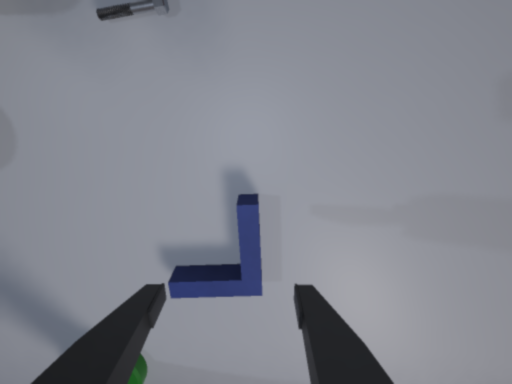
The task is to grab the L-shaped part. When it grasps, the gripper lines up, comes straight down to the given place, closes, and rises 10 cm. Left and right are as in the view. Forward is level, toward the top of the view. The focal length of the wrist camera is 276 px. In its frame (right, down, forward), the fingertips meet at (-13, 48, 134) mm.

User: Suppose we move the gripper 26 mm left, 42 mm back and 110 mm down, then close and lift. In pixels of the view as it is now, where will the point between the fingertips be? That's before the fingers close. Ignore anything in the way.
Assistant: (214, 246)

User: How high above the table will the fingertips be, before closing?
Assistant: 17 mm

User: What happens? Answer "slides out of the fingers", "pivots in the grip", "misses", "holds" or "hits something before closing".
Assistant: hits something before closing
